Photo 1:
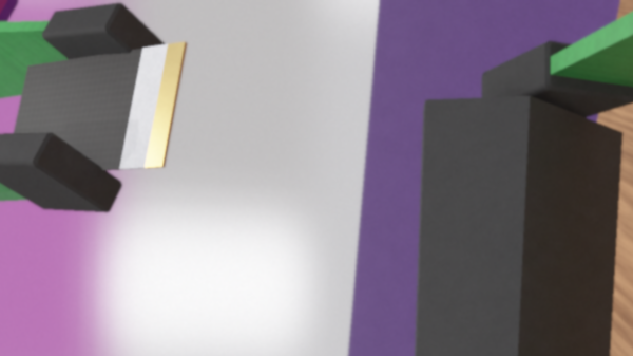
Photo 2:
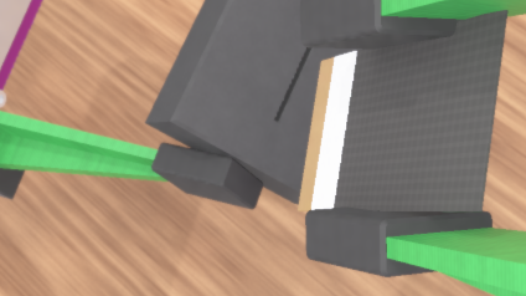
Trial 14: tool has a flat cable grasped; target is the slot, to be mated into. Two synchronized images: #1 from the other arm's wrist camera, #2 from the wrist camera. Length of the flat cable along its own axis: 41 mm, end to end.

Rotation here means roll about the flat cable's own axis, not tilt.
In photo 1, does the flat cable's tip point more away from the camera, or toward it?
toward

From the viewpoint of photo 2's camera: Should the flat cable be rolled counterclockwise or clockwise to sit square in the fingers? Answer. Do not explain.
counterclockwise

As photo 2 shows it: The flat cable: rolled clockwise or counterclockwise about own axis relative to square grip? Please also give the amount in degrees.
13.7 deg clockwise

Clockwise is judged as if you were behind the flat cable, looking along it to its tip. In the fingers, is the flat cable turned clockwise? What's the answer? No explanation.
yes
